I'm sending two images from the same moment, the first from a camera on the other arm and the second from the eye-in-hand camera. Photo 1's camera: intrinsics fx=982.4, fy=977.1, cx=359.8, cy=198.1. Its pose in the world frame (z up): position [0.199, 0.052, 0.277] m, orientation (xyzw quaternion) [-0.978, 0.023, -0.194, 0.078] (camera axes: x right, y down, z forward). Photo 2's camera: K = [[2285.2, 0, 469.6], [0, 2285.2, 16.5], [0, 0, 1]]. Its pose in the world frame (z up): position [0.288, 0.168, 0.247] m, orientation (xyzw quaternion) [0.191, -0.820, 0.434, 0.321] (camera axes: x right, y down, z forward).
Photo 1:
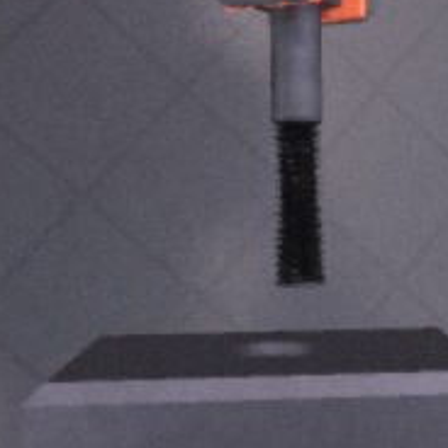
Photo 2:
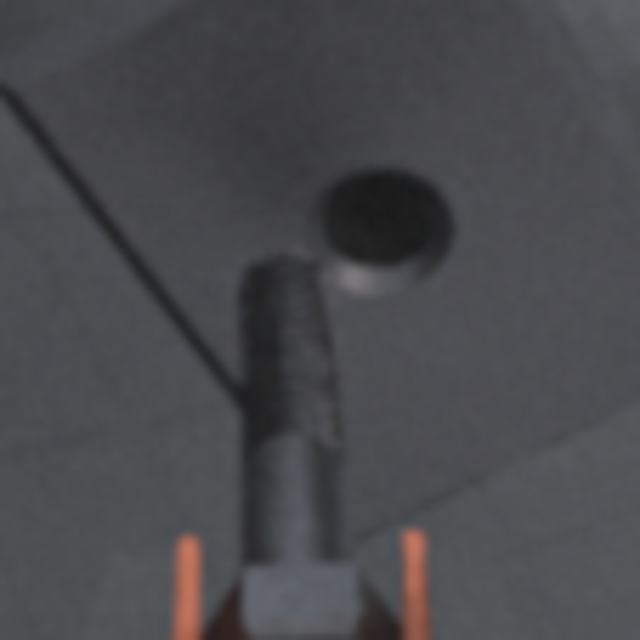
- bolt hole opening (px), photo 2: x=379, y=231
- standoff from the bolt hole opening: 6.5 mm
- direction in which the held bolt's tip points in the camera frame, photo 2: [-0.10, -0.44, 0.89]
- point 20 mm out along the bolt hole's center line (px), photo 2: x=395, y=417
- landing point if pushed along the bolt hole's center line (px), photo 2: x=285, y=231
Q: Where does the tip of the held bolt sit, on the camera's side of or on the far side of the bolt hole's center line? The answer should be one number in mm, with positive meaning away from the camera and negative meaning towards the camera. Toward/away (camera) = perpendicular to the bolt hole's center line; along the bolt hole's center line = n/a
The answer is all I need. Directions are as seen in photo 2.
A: -0.3
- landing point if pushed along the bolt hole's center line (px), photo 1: x=301, y=341
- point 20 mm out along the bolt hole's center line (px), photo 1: x=270, y=165
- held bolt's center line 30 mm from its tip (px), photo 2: x=300, y=616
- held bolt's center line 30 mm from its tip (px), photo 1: x=295, y=21
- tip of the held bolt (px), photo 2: x=286, y=287
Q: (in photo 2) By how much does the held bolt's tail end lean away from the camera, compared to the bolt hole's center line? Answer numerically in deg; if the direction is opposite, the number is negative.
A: 0
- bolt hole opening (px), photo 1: x=273, y=349
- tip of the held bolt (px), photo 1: x=300, y=284
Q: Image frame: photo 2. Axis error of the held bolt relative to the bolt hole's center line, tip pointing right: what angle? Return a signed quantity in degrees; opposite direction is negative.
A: -1
